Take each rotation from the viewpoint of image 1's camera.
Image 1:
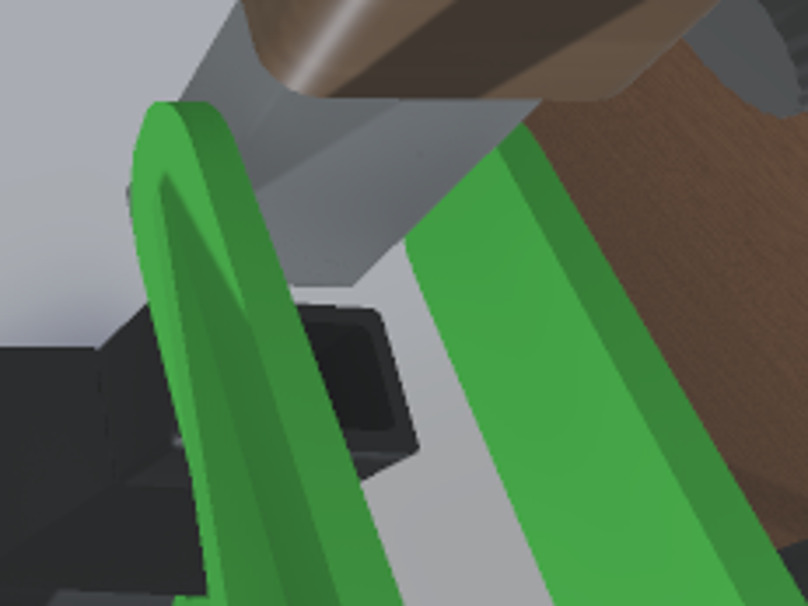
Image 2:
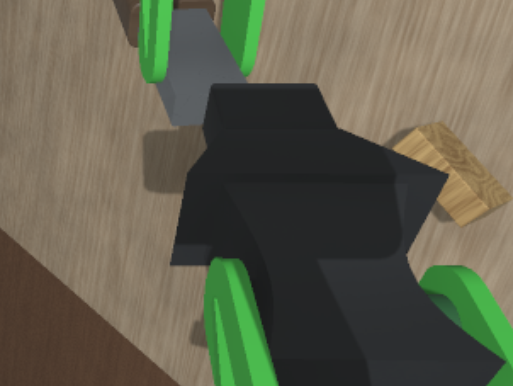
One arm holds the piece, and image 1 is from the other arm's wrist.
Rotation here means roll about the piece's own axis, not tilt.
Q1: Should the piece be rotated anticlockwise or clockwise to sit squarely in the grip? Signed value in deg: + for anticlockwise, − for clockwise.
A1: 2

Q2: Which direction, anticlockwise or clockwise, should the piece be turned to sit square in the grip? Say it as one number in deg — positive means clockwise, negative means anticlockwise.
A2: -2
